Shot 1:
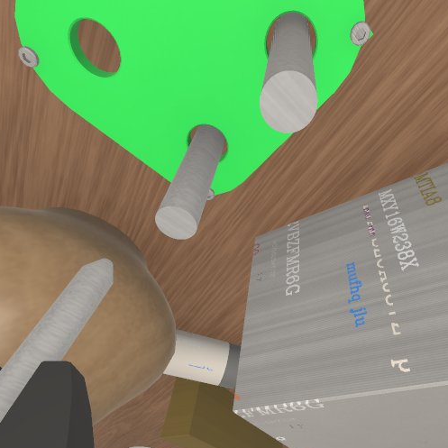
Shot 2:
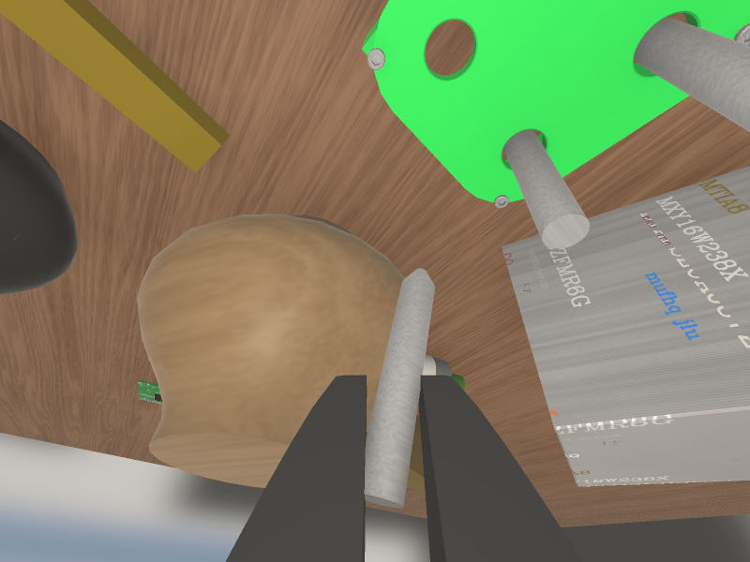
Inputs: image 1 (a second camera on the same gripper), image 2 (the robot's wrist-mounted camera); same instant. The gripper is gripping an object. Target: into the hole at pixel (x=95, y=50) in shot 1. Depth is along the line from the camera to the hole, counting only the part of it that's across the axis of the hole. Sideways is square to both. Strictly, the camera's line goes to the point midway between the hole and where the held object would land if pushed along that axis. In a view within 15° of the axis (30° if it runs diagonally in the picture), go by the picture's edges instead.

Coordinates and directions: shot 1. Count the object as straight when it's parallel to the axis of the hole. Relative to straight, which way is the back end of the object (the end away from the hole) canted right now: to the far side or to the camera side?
Far side

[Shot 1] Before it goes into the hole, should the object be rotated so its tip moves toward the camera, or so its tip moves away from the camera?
It should be rotated so its tip moves away from the camera.

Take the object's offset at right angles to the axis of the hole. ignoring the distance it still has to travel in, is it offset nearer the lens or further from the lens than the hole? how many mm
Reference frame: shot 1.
further from the lens, 31.8 mm

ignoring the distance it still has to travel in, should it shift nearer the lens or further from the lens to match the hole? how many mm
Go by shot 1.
nearer the lens, 31.8 mm

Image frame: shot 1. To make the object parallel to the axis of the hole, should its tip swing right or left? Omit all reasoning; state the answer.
Left

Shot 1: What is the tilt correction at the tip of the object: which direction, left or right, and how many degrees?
Left, 4°
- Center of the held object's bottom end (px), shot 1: x=107, y=262
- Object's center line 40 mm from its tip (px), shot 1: x=8, y=398
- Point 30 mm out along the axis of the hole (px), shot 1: x=24, y=94
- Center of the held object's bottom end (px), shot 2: x=420, y=272
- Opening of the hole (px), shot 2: x=450, y=52
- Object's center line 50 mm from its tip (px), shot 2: x=384, y=467
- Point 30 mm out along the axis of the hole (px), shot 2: x=465, y=97
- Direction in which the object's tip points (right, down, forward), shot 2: [0.22, -0.76, 0.62]
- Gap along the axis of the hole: 27.3 mm
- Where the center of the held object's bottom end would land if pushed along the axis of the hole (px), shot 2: x=418, y=214
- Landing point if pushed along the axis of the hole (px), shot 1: x=138, y=206

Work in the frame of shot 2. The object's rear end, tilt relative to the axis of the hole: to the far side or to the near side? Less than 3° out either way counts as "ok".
ok
